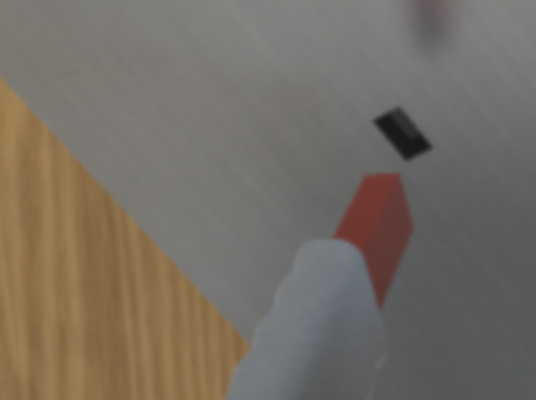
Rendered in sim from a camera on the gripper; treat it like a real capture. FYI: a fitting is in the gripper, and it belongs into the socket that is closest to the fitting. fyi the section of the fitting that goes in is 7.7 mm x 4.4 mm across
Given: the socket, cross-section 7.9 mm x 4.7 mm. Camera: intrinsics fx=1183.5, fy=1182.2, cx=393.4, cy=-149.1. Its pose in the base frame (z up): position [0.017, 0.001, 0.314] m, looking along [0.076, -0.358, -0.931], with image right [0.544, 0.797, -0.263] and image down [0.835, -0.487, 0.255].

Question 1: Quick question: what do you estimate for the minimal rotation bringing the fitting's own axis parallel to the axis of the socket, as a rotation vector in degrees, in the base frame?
[-3, 8, 1]

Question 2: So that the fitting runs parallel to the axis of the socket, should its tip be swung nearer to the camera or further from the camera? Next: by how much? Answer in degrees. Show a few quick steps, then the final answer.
If it were straight, the fitting would be seen about 42° from end-on
It's seen about 39° from end-on
Its rear end leans 42 - 39 = 3° nearer to the camera, so its tip points further from the camera
Answer: nearer, 3°

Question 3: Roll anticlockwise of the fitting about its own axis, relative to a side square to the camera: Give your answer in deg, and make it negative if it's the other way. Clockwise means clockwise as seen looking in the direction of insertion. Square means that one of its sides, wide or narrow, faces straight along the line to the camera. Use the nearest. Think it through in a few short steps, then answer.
Across its tip, its midline runs from [373, 200] to [407, 198]
Square to the camera, that would run from [373, 191] to [406, 207]
So it's rolled about 35° anticlockwise
Answer: 35

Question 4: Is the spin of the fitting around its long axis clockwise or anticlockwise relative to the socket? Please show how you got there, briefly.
Across its tip, its midline runs from [373, 200] to [407, 198]
Matched to the socket, that would run from [375, 206] to [404, 193]
So it's rolled about 21° clockwise
Answer: clockwise

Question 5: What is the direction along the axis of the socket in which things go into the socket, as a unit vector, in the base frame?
[-0.20, 0.00, -0.98]

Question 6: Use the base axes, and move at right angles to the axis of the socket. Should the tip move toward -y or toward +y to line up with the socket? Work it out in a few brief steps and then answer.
Move to the right ≈ -0.3 mm, along [0.71, 0.69, -0.14]
Move further from the camera ≈ 5.0 mm, along [0.68, -0.72, -0.14]
y: -0.3 × 0.69 + 5.0 × -0.72 = -3.8 mm
Answer: -y

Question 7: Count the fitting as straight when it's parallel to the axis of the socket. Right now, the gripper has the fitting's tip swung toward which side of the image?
Right

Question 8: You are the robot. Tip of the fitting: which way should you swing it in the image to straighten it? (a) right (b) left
b

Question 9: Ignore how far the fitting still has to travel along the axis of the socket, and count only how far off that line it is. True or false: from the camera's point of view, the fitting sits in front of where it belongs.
True

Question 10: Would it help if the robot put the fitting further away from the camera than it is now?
Yes
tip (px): [390, 199]
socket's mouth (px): [402, 134]
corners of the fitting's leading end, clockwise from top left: [365, 173], [400, 171], [415, 225], [380, 227]
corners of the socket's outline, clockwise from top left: [372, 120], [399, 106], [433, 148], [406, 161]
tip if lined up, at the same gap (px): [381, 229]
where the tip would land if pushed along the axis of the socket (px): [411, 106]
